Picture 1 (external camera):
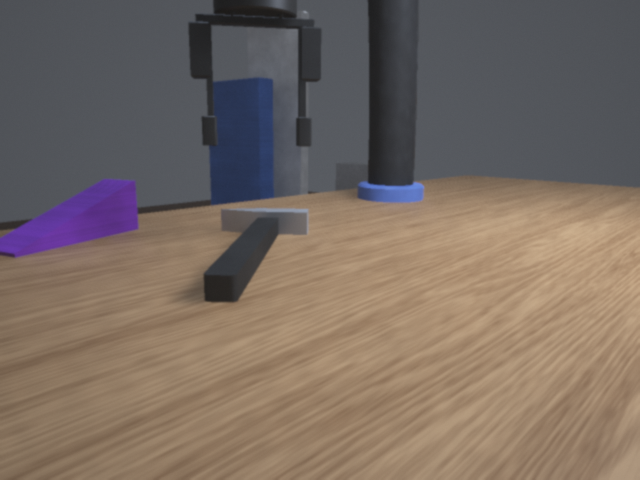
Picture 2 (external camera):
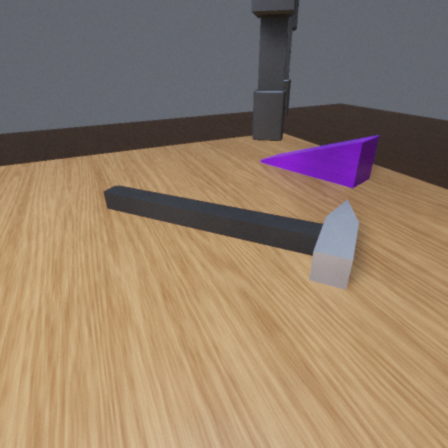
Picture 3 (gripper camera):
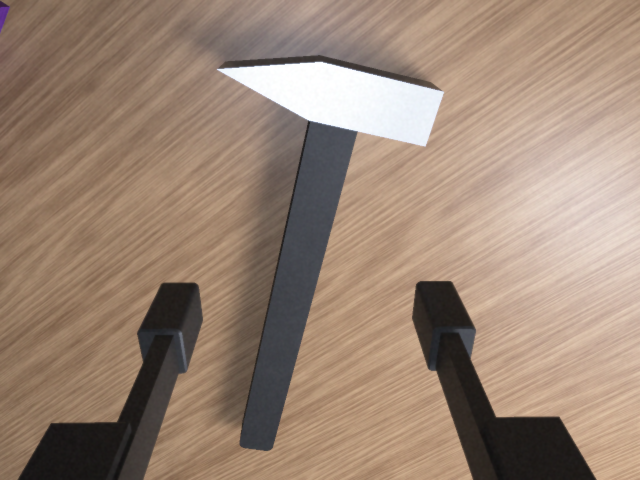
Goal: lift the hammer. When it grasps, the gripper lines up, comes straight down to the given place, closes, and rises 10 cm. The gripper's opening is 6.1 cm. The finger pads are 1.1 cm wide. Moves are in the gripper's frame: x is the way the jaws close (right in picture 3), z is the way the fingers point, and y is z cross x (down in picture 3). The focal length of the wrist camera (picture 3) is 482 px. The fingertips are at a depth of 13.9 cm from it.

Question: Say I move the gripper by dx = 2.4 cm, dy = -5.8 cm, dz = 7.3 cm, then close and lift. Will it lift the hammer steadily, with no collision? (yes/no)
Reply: no

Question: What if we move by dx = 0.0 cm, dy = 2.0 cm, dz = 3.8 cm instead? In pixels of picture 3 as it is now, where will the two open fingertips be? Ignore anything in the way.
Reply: [226, 289] and [388, 288]

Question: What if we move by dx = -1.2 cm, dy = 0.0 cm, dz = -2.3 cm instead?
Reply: [134, 358] and [384, 356]
